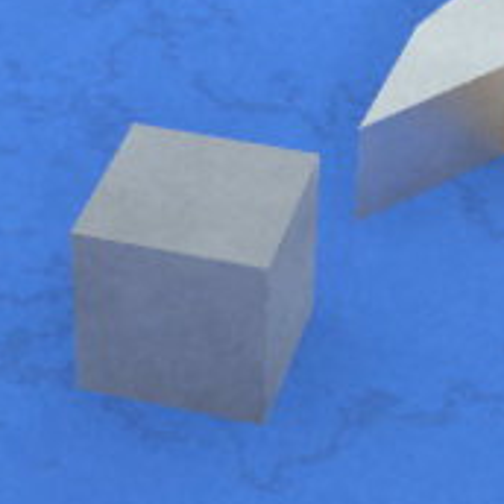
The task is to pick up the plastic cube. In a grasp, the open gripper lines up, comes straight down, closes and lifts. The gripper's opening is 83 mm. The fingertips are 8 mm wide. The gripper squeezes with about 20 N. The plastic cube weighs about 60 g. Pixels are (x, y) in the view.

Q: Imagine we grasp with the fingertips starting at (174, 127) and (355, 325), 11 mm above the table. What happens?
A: A finger catches its edge, and pushes it aside.
